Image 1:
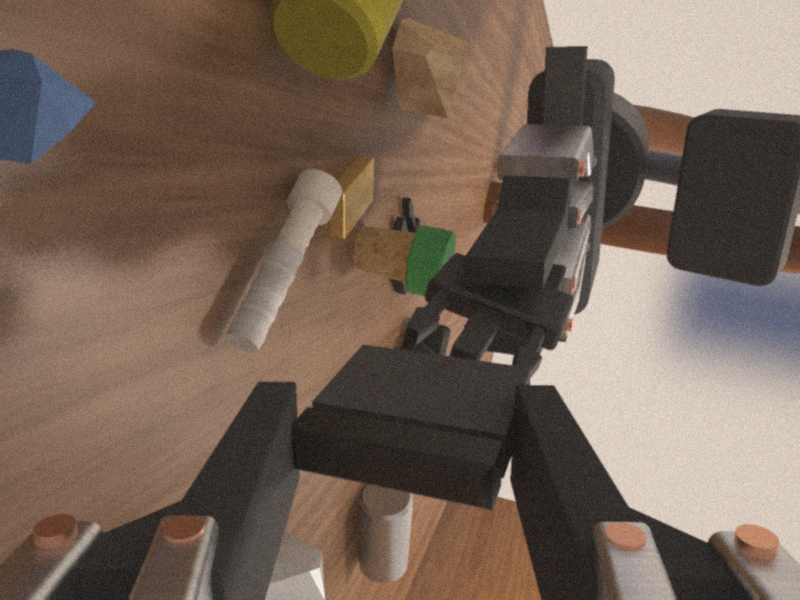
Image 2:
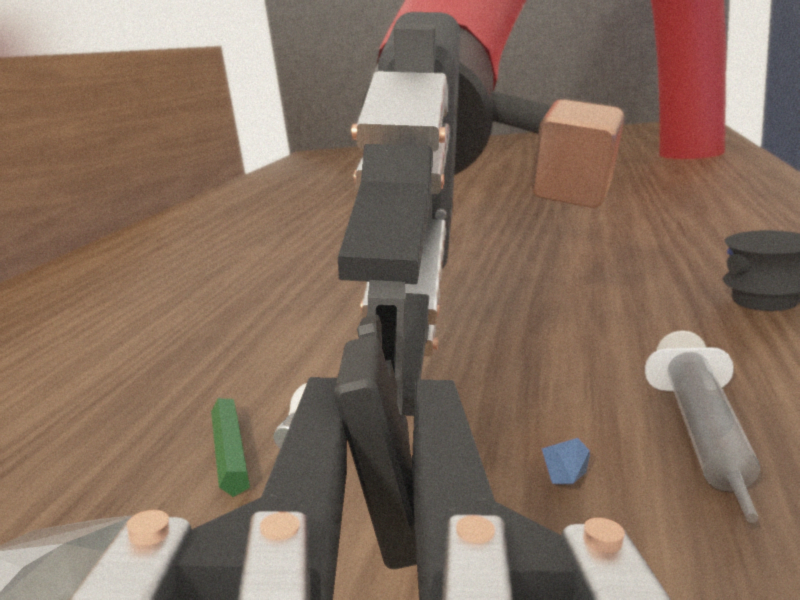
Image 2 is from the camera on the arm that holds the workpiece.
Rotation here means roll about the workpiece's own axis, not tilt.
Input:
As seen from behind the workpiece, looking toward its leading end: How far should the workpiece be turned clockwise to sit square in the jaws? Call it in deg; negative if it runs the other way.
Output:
16

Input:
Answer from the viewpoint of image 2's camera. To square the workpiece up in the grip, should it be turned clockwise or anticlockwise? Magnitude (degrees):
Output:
clockwise, 16°

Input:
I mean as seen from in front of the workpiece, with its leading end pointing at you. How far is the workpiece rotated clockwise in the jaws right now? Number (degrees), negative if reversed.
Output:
16

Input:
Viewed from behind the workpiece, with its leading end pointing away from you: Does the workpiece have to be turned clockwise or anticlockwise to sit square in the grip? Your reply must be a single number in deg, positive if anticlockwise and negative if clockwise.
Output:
-16
